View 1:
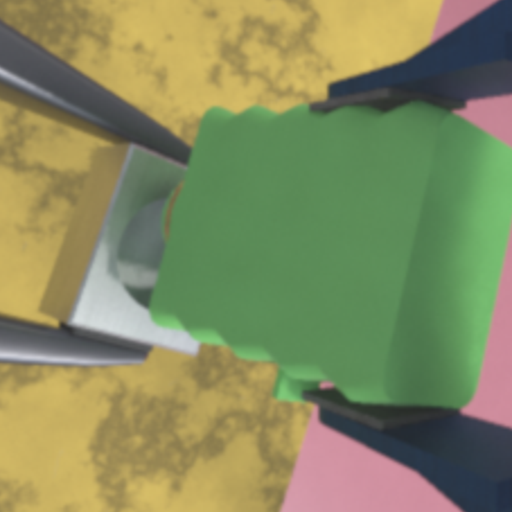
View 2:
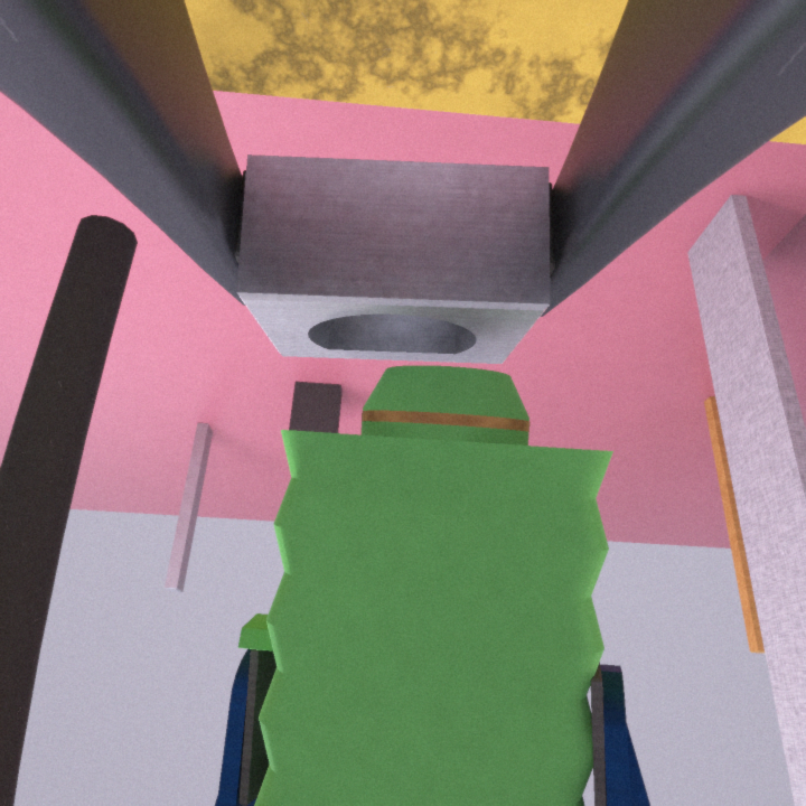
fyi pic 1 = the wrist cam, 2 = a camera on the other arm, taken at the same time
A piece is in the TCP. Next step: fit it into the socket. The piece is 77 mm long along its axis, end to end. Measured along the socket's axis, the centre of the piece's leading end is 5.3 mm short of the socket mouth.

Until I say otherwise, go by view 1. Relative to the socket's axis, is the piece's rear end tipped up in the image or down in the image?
Down
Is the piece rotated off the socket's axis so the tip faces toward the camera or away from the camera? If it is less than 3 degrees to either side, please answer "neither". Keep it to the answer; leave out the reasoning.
Toward
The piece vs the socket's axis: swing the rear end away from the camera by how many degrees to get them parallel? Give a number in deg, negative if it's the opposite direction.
-5.7
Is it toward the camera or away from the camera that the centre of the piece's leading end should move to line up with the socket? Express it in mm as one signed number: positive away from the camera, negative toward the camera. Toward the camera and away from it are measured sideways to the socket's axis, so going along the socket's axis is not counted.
-3.1
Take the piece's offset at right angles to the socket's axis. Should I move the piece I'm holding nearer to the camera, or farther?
I should move it nearer.
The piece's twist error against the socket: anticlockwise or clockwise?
The twist error is anticlockwise.
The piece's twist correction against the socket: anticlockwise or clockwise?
The twist correction is clockwise.
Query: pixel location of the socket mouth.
(172, 255)
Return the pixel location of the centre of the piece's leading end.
(199, 220)
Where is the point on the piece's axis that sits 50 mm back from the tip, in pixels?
(345, 245)
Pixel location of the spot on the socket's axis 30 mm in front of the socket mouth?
(238, 265)
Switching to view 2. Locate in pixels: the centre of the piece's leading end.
(447, 373)
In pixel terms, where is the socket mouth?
(392, 339)
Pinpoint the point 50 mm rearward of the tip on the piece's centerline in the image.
(429, 670)
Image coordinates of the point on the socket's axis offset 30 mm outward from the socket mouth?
(386, 518)
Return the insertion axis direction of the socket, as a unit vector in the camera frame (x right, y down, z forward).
[0.03, -0.99, 0.17]
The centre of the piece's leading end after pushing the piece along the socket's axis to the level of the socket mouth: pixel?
(448, 343)
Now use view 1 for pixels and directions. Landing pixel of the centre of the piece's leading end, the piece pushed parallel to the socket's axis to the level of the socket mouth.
(188, 219)
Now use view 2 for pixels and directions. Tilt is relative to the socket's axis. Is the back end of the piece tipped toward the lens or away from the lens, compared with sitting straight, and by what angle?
Away from the lens, 6.1°
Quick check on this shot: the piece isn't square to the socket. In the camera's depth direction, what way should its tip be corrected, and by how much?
Away from the camera, 6.1°
